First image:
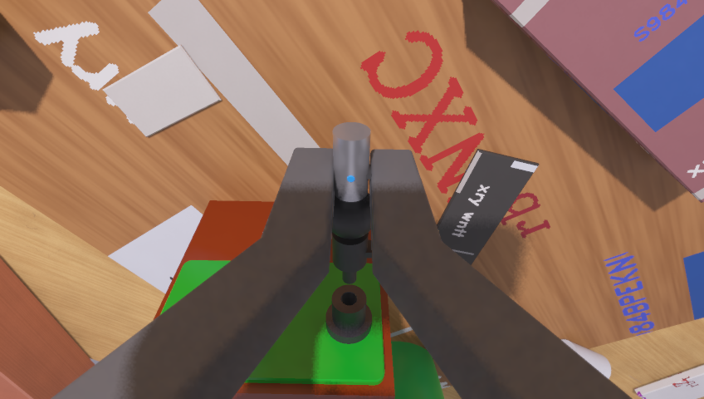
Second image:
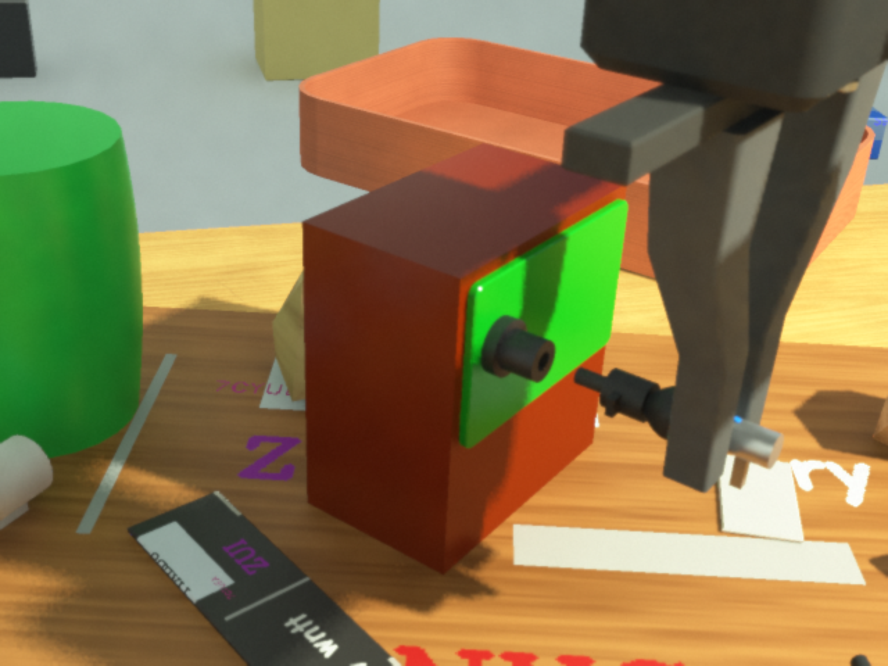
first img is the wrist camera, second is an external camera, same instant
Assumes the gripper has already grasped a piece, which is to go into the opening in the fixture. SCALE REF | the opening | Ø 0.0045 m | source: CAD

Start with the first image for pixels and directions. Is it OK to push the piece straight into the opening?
Yes. It's lined up and straight, so slide it straight in.
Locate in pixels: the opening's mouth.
(349, 298)
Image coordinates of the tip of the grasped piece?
(349, 278)
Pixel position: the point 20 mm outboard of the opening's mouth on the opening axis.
(349, 250)
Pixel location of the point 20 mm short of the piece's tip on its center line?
(350, 225)
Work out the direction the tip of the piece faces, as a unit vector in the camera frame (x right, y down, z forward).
[-0.01, 0.78, 0.63]
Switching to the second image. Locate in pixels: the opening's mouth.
(543, 361)
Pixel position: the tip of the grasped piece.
(577, 375)
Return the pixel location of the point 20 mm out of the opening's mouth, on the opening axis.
(622, 392)
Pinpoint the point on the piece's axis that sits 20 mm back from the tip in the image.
(659, 406)
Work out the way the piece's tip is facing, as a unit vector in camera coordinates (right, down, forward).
[-0.81, -0.32, 0.50]
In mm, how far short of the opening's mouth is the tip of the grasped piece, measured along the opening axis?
9 mm
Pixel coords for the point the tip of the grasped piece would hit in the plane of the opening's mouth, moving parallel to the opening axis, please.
(543, 361)
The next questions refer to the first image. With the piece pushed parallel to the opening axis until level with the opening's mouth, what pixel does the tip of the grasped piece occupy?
(349, 298)
